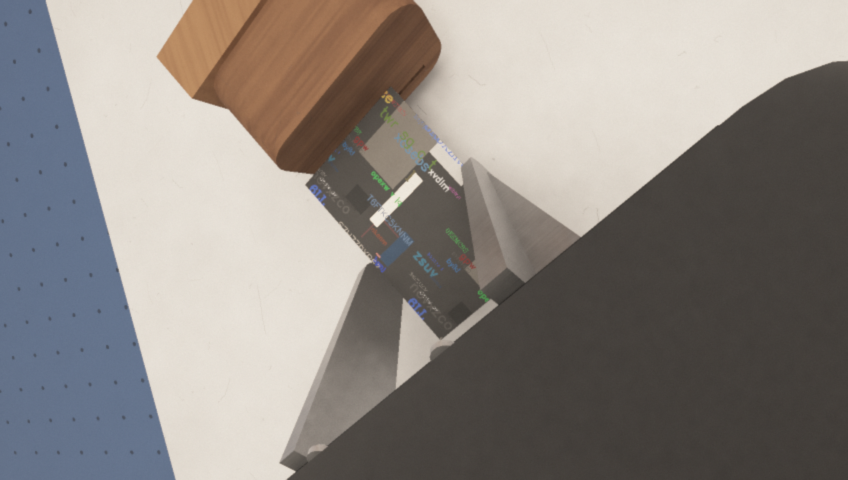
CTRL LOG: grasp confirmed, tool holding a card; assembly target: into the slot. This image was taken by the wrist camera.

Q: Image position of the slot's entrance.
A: (378, 117)

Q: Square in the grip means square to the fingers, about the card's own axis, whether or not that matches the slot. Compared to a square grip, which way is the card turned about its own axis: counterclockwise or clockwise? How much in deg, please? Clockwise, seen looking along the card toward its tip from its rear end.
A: clockwise, 4 degrees

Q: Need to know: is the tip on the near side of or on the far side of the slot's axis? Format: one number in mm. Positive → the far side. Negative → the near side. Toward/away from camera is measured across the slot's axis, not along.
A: -8.8

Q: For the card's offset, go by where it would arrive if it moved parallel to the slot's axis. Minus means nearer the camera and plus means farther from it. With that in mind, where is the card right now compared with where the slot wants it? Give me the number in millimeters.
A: -8.8 mm

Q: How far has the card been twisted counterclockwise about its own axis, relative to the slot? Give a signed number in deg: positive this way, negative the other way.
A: 1

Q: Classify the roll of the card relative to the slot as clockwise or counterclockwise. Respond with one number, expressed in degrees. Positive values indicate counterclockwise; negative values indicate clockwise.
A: 1

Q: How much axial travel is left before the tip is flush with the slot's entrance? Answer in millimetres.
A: 0.8 mm

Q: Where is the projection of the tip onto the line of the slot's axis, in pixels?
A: (380, 118)

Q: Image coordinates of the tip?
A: (345, 137)

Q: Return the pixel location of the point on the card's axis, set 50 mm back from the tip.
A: (428, 229)

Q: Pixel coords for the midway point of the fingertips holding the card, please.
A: (429, 226)

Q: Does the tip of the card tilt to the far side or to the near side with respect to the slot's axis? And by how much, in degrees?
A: near side, 1 degree

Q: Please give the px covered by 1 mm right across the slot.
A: 2.4

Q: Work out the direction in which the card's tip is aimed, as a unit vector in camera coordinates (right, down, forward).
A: [-0.66, -0.74, 0.09]

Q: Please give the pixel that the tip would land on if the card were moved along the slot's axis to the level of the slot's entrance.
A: (344, 136)

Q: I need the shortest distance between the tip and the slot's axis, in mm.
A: 18.1 mm
